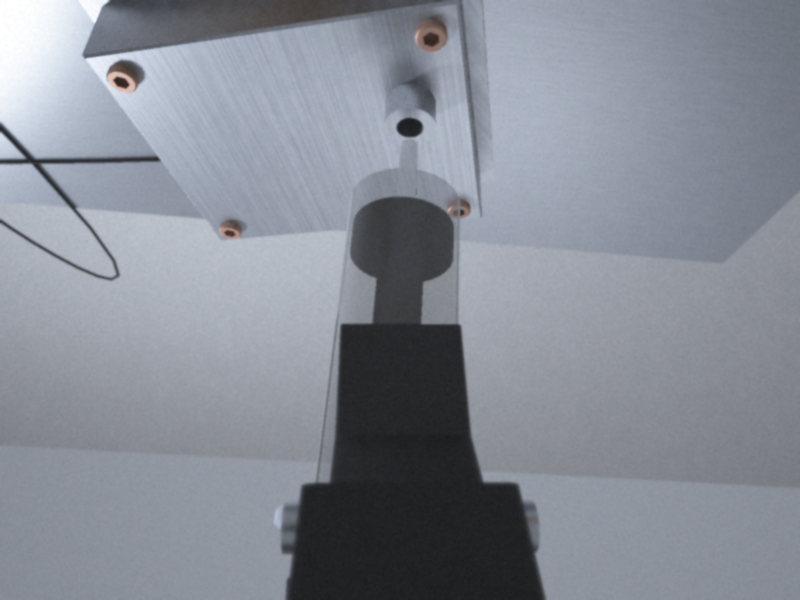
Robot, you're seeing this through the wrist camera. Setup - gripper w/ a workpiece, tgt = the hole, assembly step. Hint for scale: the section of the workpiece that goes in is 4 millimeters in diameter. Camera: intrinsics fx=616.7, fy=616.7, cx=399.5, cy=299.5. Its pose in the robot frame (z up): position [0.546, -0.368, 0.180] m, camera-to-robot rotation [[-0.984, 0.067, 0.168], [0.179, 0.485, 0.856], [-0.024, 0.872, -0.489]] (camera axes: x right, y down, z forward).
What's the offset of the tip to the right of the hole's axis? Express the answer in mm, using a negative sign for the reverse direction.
0.0
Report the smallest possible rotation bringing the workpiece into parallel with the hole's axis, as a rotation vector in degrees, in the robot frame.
[-1, -2, 0]
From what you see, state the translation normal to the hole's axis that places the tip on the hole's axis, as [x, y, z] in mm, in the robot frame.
[0.0, 0.1, 0.0]
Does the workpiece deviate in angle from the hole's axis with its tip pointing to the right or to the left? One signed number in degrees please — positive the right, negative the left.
2
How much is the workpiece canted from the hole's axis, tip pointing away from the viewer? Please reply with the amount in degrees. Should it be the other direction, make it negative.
0
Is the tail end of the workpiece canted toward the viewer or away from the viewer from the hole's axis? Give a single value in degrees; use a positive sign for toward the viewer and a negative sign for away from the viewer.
0
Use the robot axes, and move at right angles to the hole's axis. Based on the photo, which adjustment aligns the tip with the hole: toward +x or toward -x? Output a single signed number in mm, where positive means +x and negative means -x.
0.0
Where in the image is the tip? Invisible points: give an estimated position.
(409, 144)
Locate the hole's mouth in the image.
(409, 127)
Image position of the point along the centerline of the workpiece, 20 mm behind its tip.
(403, 228)
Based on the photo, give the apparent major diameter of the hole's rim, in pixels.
27 px
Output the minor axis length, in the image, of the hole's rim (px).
20 px
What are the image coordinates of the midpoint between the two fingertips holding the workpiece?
(395, 385)
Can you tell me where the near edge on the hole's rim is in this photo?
(410, 117)
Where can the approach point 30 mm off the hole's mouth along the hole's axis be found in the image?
(407, 254)
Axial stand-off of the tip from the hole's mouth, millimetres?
4.6 mm
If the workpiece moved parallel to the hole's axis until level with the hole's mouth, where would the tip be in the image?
(409, 127)
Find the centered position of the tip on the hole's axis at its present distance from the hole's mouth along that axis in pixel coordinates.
(409, 145)
